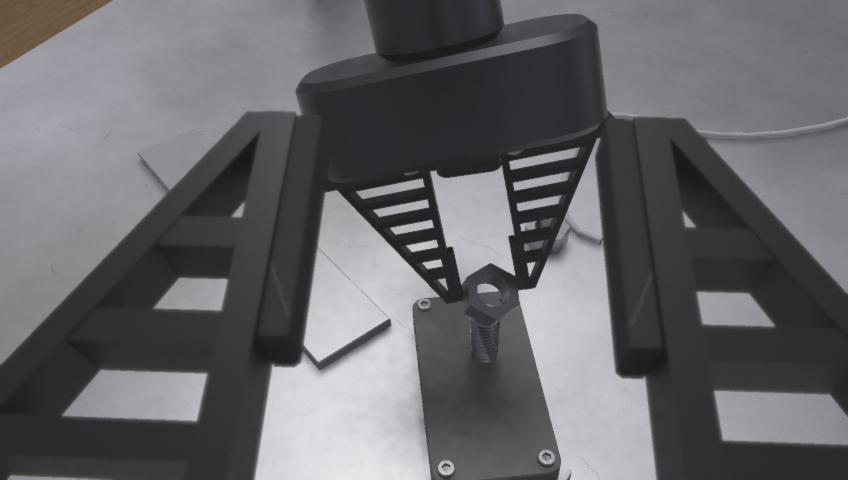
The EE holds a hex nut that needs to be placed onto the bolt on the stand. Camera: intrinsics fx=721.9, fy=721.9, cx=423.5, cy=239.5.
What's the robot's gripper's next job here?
Swing the hex nut's back end 14° left and 23° farther from the camera, pivoting on its leading end. Then guide it straight on.
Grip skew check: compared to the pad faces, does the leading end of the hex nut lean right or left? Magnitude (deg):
20° left
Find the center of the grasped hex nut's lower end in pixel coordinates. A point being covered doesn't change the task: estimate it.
(486, 299)
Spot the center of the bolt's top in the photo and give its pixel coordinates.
(485, 314)
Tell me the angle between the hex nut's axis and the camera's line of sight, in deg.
24
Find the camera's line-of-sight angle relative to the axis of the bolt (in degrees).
41
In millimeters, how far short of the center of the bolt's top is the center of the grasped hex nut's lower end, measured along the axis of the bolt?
8.9 mm
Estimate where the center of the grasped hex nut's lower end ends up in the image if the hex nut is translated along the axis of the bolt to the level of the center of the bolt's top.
(485, 314)
